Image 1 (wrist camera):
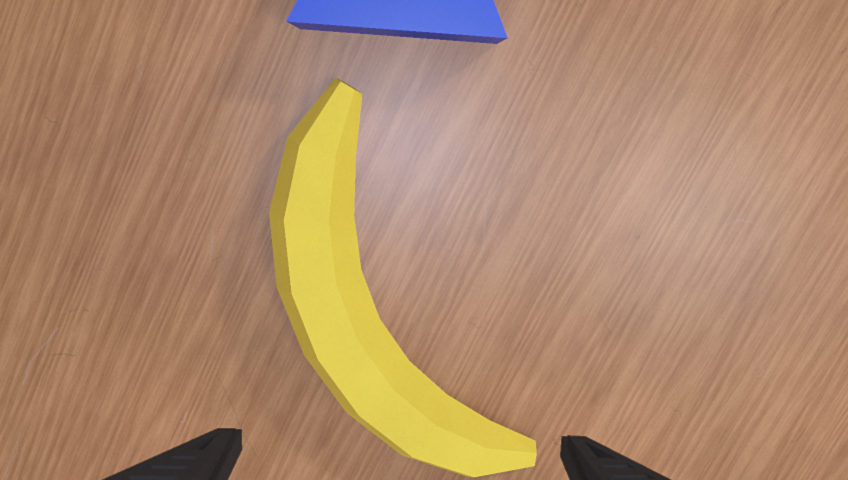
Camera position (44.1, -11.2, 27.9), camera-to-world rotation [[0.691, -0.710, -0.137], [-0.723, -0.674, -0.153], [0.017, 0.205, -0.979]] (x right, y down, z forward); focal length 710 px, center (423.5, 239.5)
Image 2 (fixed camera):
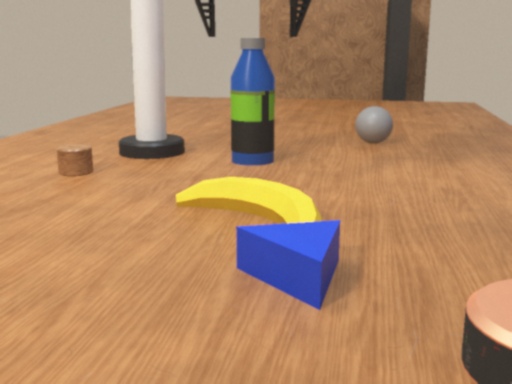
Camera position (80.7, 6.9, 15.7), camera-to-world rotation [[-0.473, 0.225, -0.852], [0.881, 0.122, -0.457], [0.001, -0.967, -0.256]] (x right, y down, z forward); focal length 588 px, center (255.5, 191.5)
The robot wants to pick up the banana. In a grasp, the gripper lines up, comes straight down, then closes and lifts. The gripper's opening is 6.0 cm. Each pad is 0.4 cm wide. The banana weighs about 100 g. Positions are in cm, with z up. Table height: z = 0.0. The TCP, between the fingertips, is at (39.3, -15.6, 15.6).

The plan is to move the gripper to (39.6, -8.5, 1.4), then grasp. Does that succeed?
No.

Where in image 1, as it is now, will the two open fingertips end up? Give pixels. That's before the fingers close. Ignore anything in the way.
(193, 125) and (356, 130)

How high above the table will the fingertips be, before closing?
1.4 cm

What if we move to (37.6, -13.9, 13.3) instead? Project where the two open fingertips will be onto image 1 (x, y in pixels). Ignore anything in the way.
(157, 394) and (432, 400)

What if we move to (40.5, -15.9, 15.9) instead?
(294, 411) and (622, 418)

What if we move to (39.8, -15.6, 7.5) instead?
(317, 297) and (517, 302)

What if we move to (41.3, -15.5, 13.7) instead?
(325, 329) and (610, 336)
